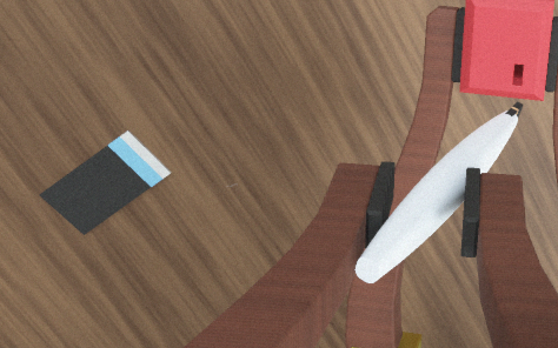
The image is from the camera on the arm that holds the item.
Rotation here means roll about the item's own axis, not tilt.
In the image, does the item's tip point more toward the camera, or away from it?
Away

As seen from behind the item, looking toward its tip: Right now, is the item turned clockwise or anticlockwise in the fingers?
Clockwise

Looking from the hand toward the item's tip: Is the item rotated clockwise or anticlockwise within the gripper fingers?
Clockwise

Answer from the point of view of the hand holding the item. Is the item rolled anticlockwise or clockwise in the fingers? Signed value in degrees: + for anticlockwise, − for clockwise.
-15
